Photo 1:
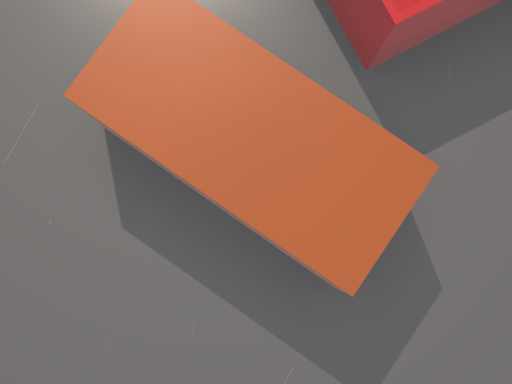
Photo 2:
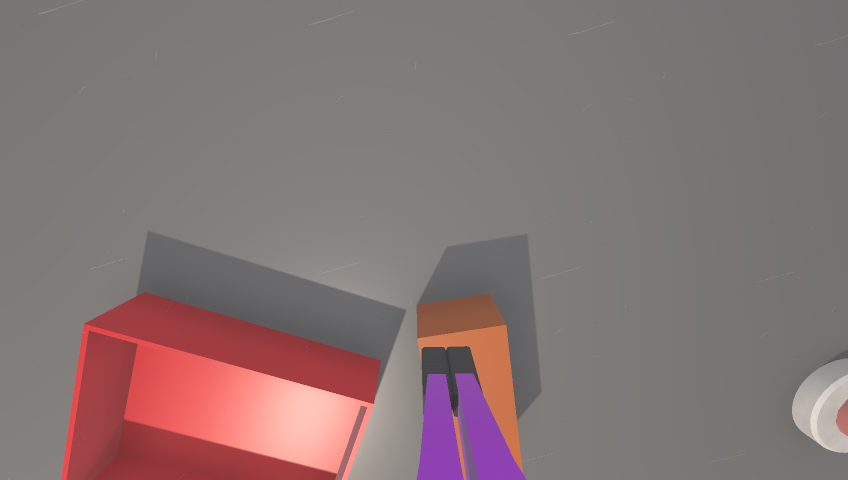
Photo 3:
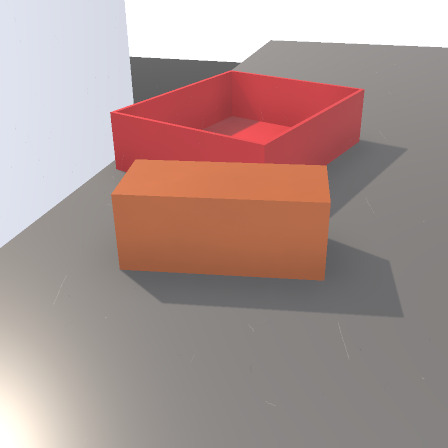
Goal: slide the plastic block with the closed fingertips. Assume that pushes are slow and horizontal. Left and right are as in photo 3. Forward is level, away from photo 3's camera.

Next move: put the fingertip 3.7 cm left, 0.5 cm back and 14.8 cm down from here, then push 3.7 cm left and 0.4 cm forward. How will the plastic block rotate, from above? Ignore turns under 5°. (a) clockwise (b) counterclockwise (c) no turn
c
